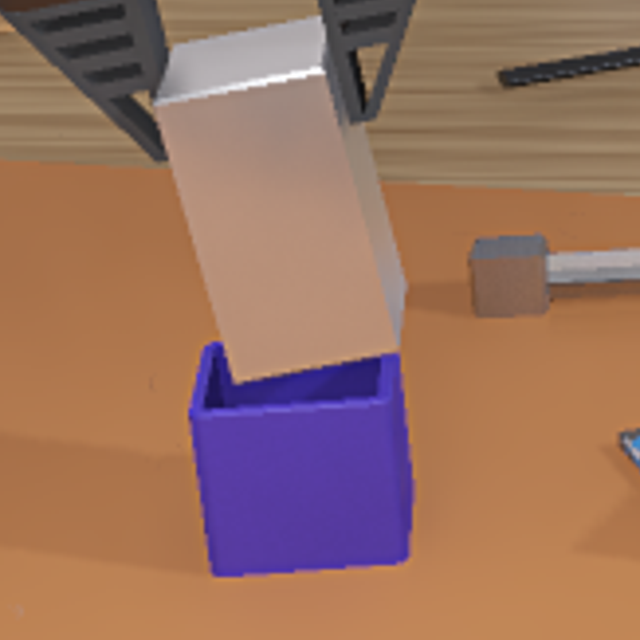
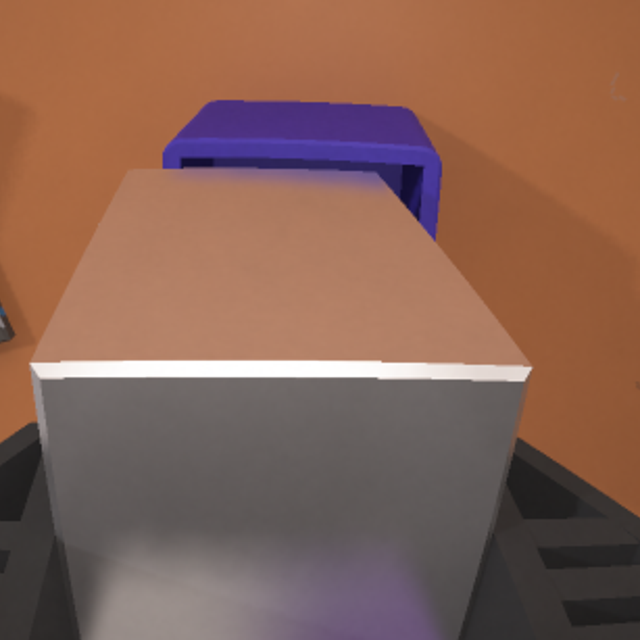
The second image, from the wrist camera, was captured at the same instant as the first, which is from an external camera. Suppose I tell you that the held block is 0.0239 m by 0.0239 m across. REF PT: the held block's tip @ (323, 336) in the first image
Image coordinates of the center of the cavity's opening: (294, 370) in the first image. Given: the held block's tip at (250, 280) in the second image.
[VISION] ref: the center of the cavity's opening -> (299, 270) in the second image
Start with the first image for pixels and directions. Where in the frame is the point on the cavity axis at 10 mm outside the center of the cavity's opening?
(286, 306)
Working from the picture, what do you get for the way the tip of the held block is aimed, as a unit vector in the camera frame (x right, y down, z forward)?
[0.19, 0.86, 0.48]
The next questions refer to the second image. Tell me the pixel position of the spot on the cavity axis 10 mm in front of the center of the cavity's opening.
(294, 308)
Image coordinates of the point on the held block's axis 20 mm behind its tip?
(259, 368)
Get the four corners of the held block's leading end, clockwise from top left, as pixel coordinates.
(134, 173), (369, 175), (352, 379), (144, 379)
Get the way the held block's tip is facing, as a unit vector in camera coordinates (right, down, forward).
[0.00, -0.57, 0.82]
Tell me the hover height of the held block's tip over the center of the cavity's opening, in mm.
5.3 mm
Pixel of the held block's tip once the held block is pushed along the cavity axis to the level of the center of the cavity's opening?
(255, 262)
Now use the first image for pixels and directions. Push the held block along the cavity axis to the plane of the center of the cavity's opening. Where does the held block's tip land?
(327, 370)
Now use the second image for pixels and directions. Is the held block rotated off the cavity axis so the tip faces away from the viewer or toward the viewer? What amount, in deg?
Away, 3.5°
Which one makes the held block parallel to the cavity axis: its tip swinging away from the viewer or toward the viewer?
Toward
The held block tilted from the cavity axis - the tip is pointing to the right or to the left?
Left
